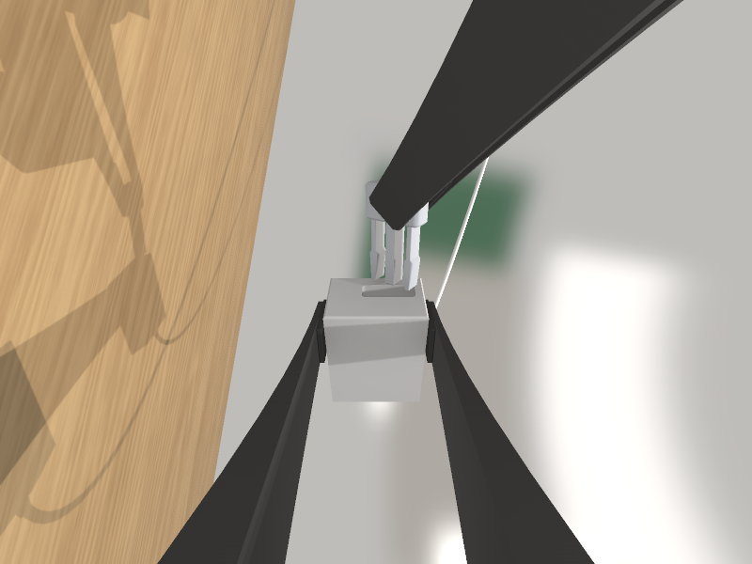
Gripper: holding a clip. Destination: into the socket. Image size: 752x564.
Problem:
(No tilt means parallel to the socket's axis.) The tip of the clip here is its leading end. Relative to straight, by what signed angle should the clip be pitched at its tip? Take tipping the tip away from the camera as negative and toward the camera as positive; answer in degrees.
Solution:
-9°
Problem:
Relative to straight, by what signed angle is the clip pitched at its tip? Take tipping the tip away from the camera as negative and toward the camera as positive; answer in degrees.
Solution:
+9°
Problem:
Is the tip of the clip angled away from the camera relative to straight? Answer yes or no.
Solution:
no
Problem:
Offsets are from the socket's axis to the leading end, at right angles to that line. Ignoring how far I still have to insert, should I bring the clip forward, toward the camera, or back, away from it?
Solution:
I should bring it forward.
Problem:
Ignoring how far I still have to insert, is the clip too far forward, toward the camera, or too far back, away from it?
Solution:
It's too far back.
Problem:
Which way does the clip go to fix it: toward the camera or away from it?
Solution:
Toward the camera, 5 mm.
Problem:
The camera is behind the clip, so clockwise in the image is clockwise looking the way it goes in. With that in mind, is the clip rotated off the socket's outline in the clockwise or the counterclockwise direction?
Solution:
It's rotated off in the clockwise direction.
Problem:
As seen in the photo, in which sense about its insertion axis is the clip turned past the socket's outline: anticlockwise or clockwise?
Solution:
clockwise
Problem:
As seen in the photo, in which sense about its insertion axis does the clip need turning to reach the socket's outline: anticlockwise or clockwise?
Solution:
anticlockwise
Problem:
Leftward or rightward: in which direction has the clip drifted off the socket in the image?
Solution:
Rightward
